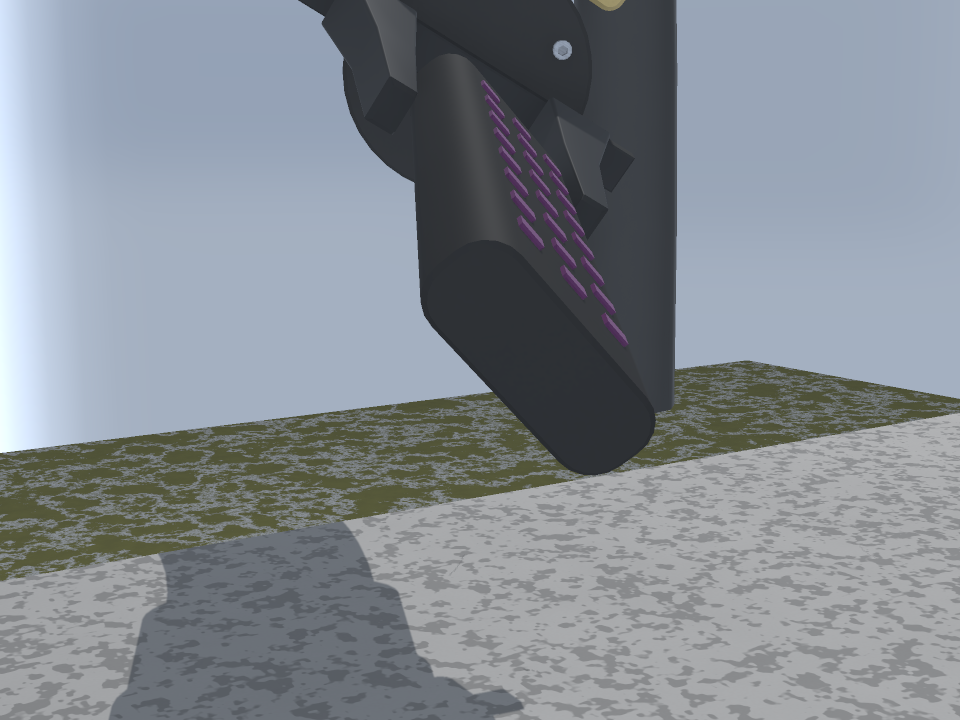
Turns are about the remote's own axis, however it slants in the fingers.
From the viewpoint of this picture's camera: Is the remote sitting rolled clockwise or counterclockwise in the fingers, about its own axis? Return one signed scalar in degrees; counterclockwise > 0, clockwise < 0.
-18

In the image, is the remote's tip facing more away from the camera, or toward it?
Toward

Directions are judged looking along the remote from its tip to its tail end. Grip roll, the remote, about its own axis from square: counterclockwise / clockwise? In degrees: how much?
Clockwise, 18°

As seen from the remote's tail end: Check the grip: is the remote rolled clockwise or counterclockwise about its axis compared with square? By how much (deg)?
Counterclockwise, 18°

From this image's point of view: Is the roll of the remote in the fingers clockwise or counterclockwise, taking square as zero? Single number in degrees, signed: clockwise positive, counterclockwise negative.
18
